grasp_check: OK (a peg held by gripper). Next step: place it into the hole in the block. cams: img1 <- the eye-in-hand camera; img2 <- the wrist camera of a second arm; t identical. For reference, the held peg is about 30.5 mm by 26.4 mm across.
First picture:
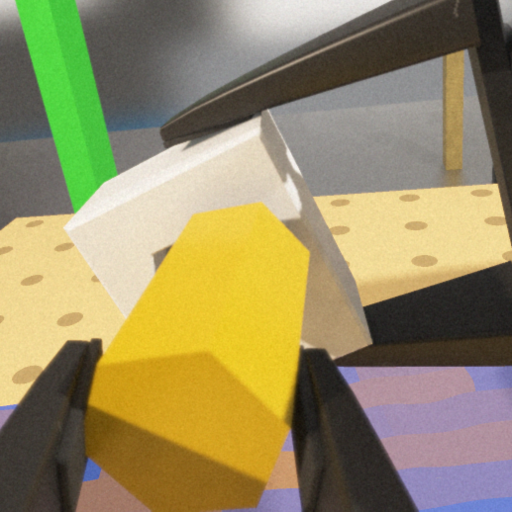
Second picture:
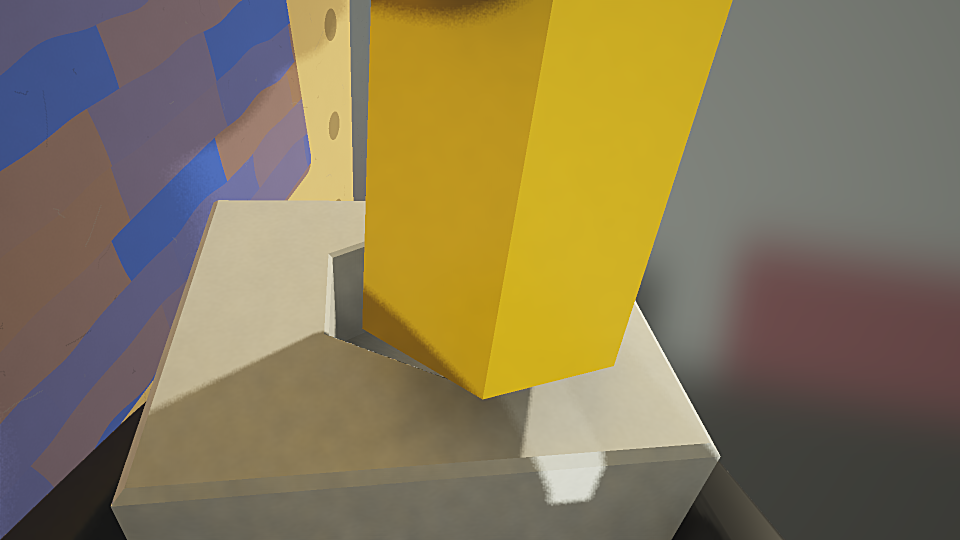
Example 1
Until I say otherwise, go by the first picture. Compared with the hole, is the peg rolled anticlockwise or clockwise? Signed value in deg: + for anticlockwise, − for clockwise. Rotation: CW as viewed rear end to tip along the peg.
-14

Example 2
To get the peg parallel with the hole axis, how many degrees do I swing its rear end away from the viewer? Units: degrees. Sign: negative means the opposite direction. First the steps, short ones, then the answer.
Tip at (241, 263)
50 mm back along its center line: (190, 410)
If it were straight, that would be at (222, 409)
The difference has a component of 8.0 px away from the viewer
At about 5.62 px/mm, that's 8.0 / 5.62 = 1.4 mm
Its rear end leans asin(1.4 / 50) = 2° that way, so its tip points toward the viewer
Answer: -2

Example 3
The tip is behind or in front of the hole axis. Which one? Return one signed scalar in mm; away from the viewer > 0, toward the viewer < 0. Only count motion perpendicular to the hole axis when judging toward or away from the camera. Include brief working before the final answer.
The first picture: tip at (241, 263), hole at (210, 288)
The second picture: tip at (492, 305), hole at (433, 288)
Let g be the gap along the axis, d the offset away from the first picture's camera, and s the offset to the right in the first picture
s ≈ 6.1 mm
In the first picture it looks -6.9 mm out along the axis: 0.47 g + 0.88 d - 0.04 s = -6.9
In the second picture it looks -1.4 mm out along the axis: 0.77 g + 0.31 d - 0.56 s = -1.4
Solving: g = 7.2 mm, d = -11.4 mm
Answer: -11.4

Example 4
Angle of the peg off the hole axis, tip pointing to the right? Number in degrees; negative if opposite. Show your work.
Tip at (241, 263)
50 mm back along its center line: (190, 410)
If it were straight, that would be at (222, 409)
The difference has a component of 31.9 px to the left
At about 6.97 px/mm, that's 31.9 / 6.97 = 4.6 mm
Its rear end leans asin(4.6 / 50) = 5° that way, so its tip points to the right
Answer: 5
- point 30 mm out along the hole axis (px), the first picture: (193, 359)
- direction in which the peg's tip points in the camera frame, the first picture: [0.13, -0.40, 0.91]
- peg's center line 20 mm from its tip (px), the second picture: (520, 138)
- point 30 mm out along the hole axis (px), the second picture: (450, 69)
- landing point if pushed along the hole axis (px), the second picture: (485, 349)
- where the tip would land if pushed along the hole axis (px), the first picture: (243, 250)
